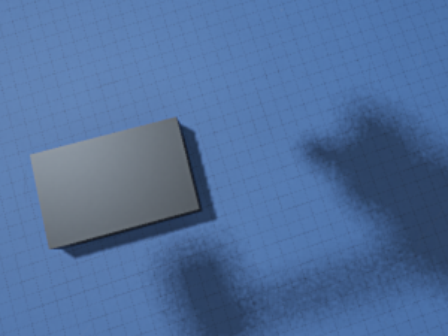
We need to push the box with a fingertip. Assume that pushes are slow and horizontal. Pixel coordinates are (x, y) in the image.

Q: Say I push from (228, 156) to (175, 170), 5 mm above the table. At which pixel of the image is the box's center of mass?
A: (118, 183)

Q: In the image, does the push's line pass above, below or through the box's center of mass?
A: Through it

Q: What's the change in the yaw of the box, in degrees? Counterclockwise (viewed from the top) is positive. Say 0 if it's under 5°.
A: 0
